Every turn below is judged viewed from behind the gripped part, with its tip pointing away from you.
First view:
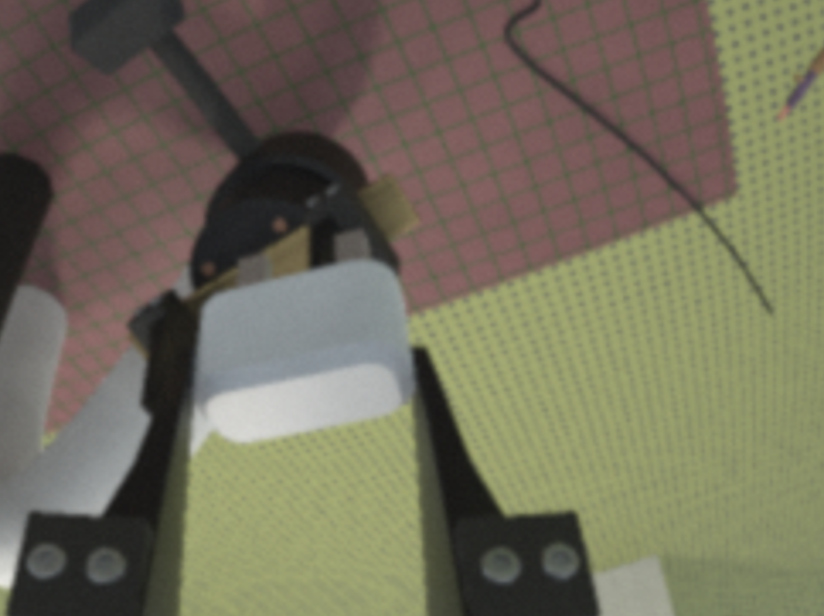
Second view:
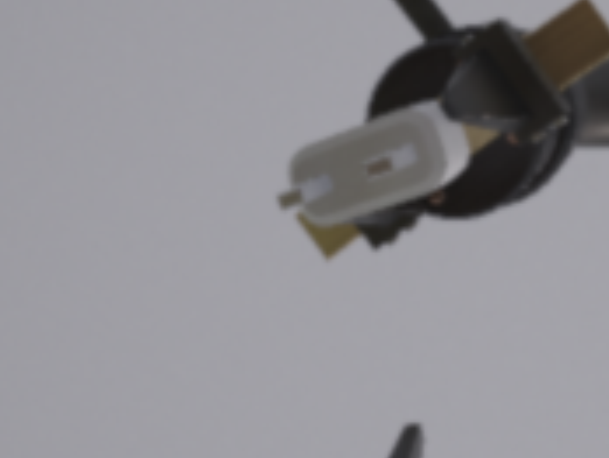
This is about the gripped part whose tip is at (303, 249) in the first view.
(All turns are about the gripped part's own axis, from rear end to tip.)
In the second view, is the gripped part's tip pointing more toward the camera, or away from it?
toward
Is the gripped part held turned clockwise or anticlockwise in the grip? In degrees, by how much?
18 degrees anticlockwise
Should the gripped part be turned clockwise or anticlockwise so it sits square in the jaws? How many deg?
18 degrees clockwise
